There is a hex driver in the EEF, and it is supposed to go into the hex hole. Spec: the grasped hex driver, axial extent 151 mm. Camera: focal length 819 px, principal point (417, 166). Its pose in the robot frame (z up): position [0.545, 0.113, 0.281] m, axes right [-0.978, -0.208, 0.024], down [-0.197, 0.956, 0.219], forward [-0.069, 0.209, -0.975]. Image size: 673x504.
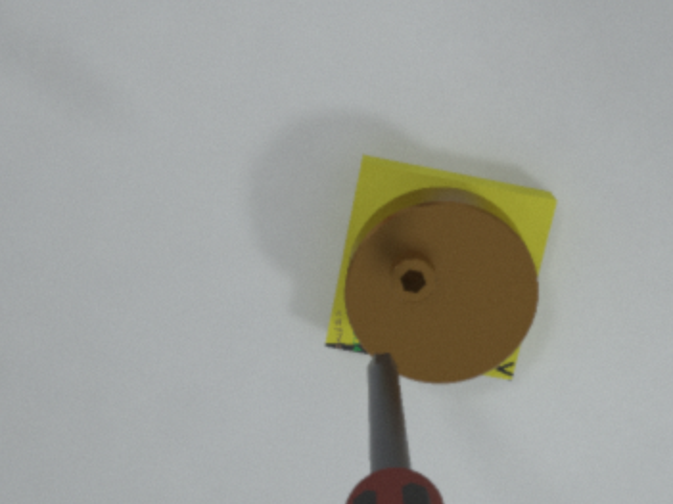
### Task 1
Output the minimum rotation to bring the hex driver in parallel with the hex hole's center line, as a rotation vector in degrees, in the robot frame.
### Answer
[-8, 1, 0]
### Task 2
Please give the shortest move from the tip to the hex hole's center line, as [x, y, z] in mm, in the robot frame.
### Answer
[-6.7, -12.2, 0.0]
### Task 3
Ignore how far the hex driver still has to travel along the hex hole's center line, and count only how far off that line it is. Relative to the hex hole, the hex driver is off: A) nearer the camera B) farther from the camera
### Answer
B
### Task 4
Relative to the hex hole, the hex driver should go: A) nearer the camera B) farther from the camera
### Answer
A
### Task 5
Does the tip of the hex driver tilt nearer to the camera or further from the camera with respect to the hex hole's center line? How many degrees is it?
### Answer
further, 7.5°
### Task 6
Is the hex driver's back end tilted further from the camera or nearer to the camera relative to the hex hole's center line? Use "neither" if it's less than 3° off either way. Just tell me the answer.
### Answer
nearer
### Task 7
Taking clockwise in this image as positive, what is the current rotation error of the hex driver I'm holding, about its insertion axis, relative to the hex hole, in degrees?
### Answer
-11.8°
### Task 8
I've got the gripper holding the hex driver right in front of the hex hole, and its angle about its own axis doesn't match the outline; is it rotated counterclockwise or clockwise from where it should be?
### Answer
It's rotated 11.8° counterclockwise from where it should be.
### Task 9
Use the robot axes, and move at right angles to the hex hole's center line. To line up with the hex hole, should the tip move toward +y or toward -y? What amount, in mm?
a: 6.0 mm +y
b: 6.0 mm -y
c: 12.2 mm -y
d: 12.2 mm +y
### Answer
c
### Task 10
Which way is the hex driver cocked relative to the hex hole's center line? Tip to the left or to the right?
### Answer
left
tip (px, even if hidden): (382, 365)
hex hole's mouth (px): (413, 281)
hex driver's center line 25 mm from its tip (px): (385, 399)
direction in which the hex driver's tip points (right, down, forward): [-0.07, -0.09, 0.99]
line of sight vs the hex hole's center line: 20.6°
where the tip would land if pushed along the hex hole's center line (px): (384, 313)
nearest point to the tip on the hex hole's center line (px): (415, 328)
